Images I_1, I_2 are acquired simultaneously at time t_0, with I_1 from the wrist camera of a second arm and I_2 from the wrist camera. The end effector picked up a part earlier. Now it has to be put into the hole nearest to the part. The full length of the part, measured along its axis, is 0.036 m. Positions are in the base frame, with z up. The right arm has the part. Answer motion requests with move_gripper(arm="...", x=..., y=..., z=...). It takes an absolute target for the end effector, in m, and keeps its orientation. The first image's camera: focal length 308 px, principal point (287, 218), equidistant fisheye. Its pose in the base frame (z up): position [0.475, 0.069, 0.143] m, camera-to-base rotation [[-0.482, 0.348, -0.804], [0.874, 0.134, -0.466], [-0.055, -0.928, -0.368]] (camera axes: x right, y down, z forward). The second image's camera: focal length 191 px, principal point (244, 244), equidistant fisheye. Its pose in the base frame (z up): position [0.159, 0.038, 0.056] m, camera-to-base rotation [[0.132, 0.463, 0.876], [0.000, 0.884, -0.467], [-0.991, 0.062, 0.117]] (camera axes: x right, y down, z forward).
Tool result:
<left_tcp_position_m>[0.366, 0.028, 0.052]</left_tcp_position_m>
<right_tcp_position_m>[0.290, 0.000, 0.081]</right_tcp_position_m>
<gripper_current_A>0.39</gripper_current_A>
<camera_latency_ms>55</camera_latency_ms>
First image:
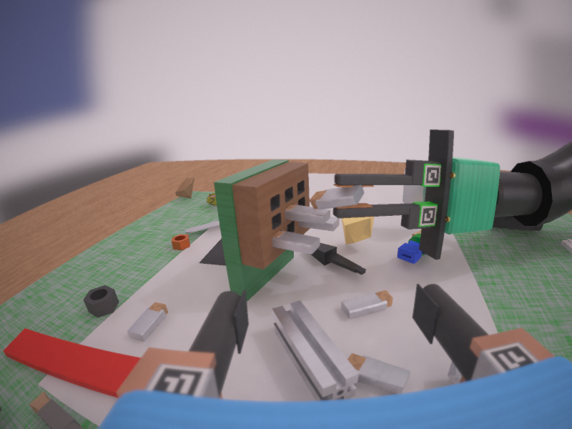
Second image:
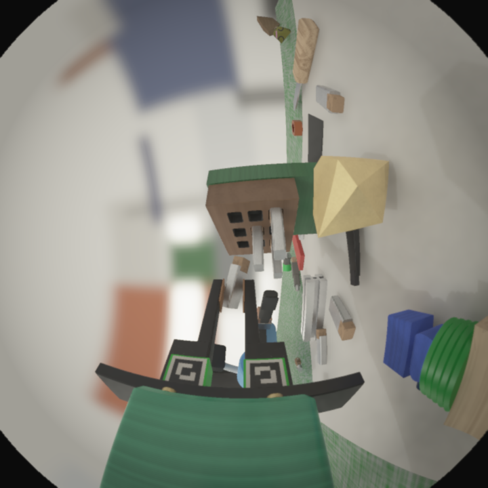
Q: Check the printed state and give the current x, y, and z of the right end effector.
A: [0.290, 0.000, 0.081]
